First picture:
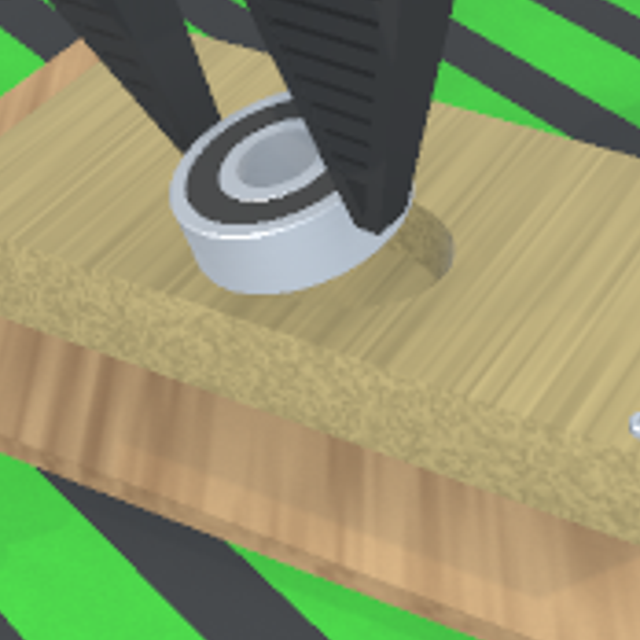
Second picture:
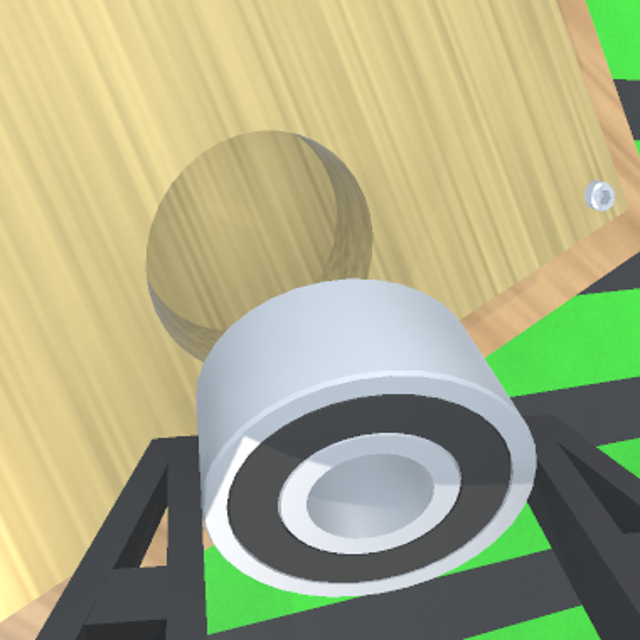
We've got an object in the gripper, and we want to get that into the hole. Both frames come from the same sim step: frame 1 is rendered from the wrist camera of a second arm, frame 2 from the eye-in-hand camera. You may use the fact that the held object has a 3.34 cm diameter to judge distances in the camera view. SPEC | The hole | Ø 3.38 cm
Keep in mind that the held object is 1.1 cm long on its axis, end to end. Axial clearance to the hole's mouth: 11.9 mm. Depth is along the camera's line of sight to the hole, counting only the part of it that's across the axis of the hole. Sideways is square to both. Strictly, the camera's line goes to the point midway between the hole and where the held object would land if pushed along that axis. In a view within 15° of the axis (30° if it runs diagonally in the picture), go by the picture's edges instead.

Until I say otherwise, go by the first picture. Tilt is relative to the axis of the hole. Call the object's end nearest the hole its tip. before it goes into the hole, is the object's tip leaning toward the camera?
no
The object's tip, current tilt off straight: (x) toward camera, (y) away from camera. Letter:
y
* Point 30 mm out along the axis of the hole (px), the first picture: (354, 68)
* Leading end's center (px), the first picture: (303, 215)
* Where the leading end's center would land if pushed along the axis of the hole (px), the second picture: (294, 333)
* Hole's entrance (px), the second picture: (265, 251)
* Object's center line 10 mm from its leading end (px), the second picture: (367, 489)
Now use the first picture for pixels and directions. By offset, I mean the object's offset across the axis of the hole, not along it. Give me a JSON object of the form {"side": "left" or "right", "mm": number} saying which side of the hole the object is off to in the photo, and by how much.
{"side": "left", "mm": 6}
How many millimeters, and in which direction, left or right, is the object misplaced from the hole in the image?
6 mm, left
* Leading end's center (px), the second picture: (336, 390)
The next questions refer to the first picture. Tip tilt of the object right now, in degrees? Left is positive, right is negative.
-21°
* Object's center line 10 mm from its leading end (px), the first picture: (280, 161)
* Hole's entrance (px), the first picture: (343, 243)
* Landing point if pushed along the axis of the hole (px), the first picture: (300, 283)
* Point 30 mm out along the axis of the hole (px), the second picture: (399, 401)
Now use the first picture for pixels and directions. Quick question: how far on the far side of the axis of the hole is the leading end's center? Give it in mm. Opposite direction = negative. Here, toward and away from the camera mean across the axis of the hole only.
-11
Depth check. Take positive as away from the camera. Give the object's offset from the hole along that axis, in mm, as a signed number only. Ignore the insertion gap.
-11
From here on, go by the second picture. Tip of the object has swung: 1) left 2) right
2
